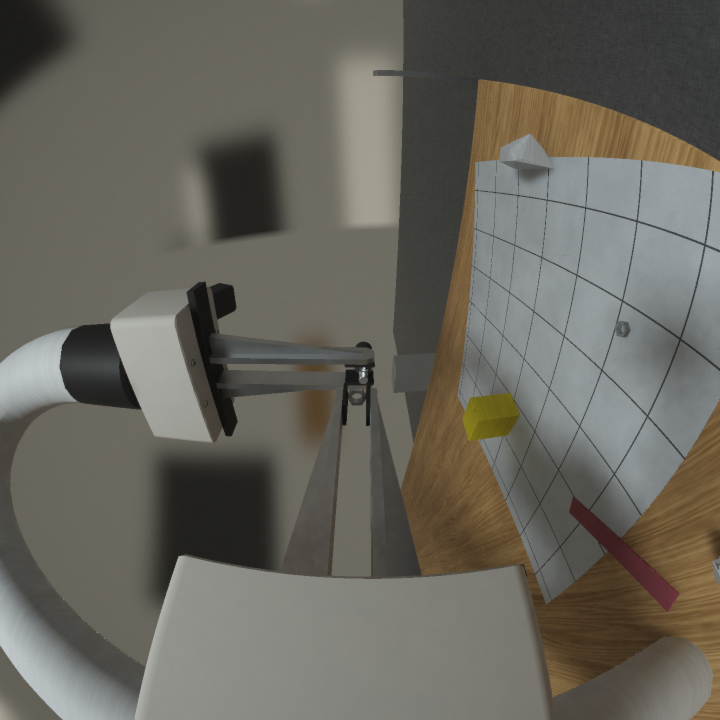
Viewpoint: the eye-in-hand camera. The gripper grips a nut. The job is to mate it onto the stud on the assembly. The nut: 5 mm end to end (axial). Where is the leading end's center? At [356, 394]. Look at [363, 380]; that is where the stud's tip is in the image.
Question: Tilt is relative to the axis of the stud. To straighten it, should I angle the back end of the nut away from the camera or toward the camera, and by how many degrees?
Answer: Away from the camera, 9.3 degrees

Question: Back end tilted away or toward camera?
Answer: toward
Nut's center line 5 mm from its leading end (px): [357, 398]
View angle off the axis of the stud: 35.6°
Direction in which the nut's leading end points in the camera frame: [-0.04, -0.39, 0.92]
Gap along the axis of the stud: 0.0171 m
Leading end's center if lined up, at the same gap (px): [363, 397]
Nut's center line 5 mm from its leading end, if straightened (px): [356, 399]
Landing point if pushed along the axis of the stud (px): [357, 377]
